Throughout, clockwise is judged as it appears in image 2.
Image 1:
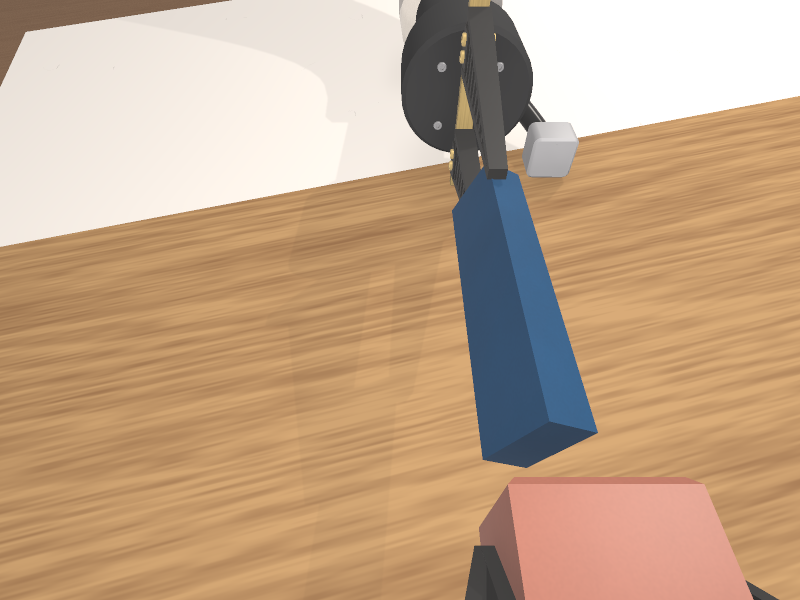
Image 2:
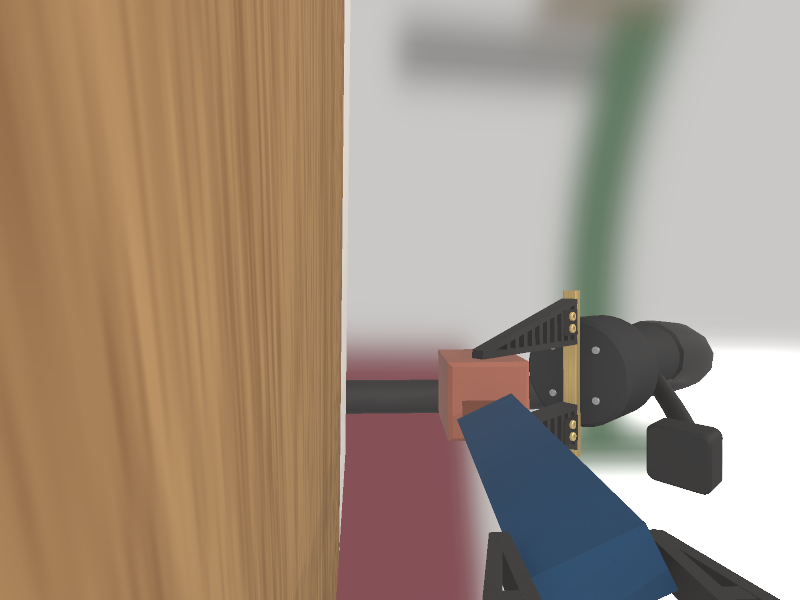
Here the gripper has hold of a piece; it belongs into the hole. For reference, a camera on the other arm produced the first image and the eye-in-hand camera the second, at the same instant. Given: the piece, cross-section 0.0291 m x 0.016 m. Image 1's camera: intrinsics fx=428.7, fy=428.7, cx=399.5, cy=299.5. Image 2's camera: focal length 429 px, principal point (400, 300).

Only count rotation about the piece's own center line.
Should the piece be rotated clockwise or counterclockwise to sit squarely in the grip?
Clockwise

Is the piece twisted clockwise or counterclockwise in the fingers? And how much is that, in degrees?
Counterclockwise, 25.6 degrees
